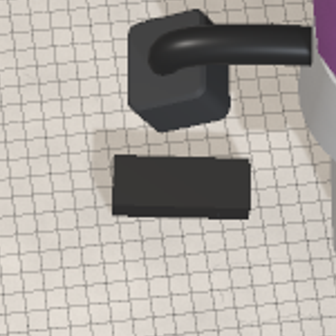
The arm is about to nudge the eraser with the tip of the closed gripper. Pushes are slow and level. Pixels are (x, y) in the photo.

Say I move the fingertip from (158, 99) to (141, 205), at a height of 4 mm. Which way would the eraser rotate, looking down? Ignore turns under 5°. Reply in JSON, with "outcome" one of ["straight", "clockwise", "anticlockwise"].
{"outcome": "anticlockwise"}
